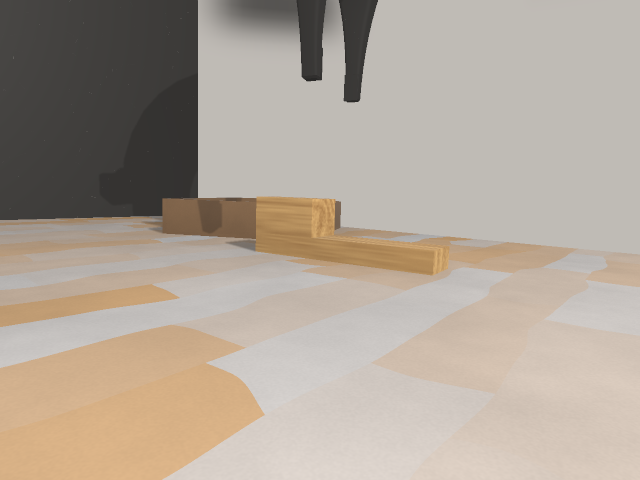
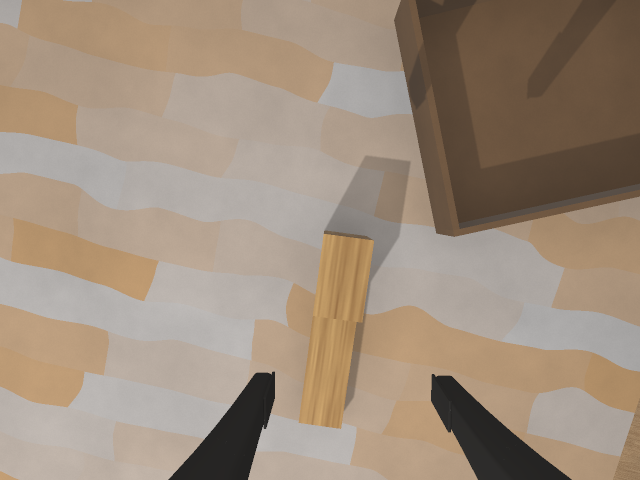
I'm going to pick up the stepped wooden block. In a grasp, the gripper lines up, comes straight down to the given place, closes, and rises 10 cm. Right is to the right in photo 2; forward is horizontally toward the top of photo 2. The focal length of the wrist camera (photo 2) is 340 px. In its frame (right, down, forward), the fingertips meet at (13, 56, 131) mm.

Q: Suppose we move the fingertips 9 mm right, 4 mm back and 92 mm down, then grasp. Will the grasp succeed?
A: No

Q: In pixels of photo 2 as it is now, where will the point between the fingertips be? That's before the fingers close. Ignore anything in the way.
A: (357, 321)

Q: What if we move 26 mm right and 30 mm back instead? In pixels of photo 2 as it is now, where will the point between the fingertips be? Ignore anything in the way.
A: (419, 460)

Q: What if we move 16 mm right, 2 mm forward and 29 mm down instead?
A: (381, 351)

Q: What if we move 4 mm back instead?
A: (352, 395)

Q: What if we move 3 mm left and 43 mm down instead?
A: (340, 343)
